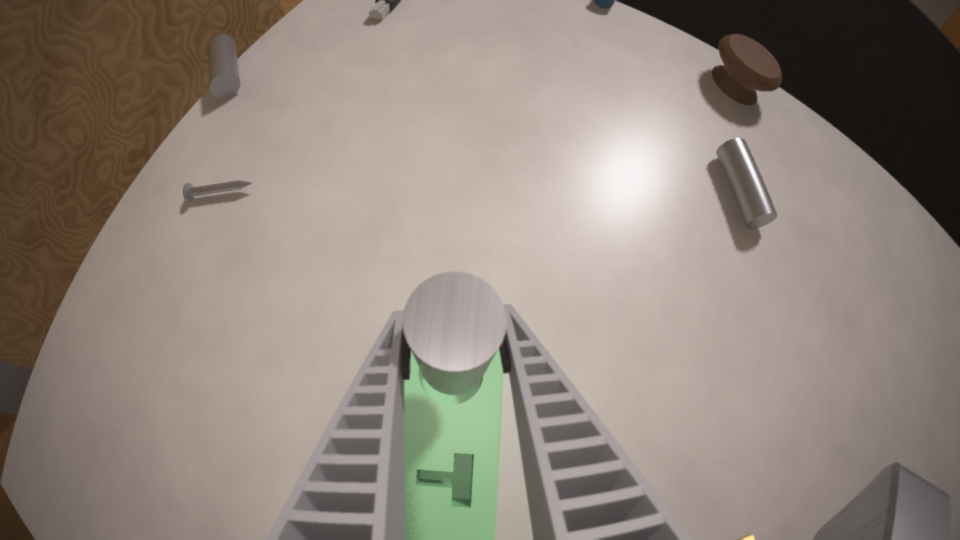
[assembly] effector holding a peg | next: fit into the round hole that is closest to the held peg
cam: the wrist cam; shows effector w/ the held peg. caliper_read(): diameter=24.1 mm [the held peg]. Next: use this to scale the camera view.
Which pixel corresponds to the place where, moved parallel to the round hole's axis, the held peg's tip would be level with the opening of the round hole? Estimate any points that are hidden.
(454, 371)
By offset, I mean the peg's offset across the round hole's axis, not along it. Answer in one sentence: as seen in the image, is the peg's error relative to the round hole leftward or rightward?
Its error is rightward.
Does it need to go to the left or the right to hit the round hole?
left
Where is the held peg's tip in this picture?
(453, 362)
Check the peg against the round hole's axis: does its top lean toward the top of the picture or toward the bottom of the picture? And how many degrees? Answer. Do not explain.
Up, 2°
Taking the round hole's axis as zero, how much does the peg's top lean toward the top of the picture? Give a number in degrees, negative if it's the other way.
+2
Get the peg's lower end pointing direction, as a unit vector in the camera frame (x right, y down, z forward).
[-0.06, 0.38, 0.92]
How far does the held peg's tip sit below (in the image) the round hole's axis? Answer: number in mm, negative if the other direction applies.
-1
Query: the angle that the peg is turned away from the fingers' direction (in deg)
59°
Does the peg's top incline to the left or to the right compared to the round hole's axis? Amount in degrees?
Right, 1°
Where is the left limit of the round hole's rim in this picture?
(418, 372)
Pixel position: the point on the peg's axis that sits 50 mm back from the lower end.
(454, 327)
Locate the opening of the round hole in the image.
(450, 372)
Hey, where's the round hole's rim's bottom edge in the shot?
(450, 404)
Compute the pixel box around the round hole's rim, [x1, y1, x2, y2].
[418, 341, 483, 404]
